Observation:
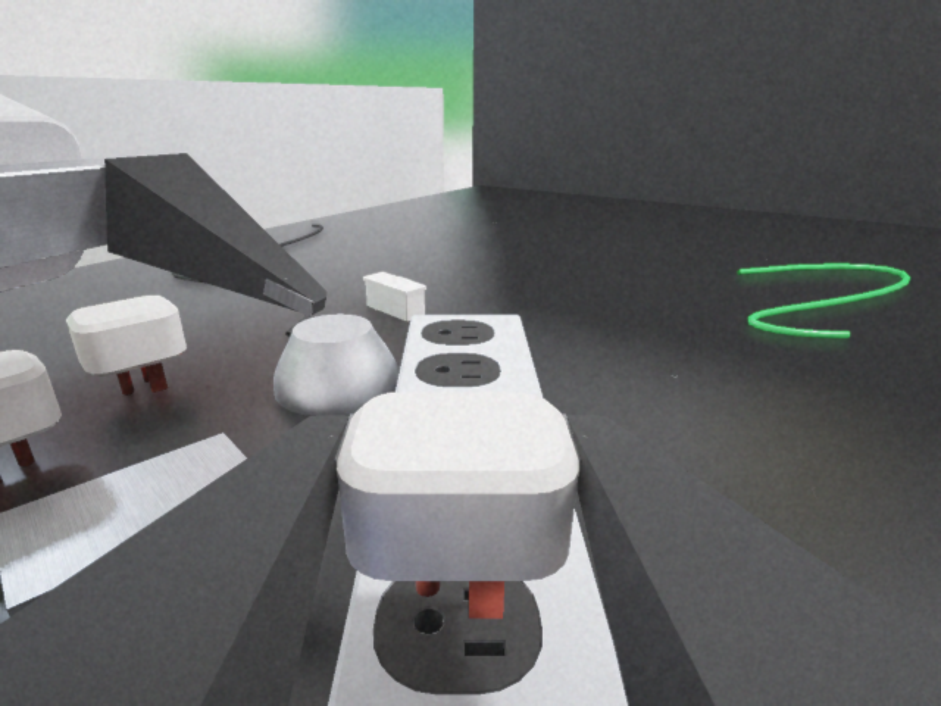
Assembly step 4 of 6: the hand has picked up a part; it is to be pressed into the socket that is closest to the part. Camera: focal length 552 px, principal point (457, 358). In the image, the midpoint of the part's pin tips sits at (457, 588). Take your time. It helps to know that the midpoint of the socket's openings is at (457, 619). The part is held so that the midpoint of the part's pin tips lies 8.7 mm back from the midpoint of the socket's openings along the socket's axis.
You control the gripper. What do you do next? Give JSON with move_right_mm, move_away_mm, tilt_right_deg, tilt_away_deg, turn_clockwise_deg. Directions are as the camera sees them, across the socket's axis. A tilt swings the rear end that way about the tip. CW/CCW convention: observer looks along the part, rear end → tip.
{"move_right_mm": 0.0, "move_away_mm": 0.2, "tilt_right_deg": 0, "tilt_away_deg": 0, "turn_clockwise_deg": 0}
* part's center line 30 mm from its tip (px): (457, 462)
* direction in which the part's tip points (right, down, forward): [0.00, 0.91, 0.42]
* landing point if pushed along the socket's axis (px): (457, 620)
